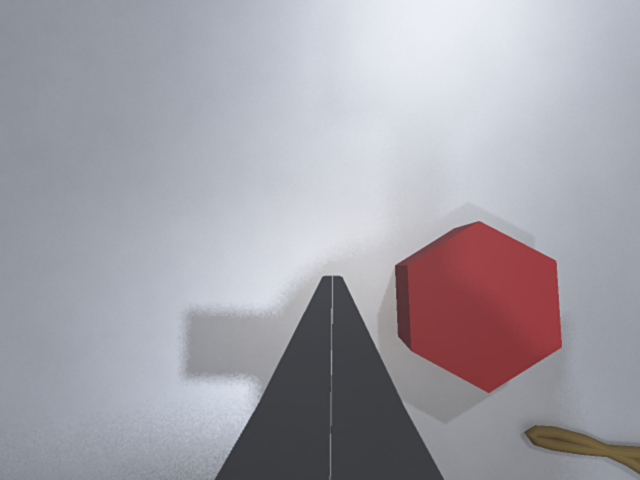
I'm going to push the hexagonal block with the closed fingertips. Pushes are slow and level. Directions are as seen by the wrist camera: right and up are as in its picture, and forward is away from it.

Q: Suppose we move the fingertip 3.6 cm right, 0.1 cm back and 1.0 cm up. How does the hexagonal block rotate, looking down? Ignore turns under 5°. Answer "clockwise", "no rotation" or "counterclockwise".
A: clockwise

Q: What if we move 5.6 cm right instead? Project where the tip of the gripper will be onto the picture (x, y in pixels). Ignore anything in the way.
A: (506, 281)

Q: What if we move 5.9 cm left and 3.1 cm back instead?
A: (96, 294)

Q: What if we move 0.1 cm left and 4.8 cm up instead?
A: (330, 132)
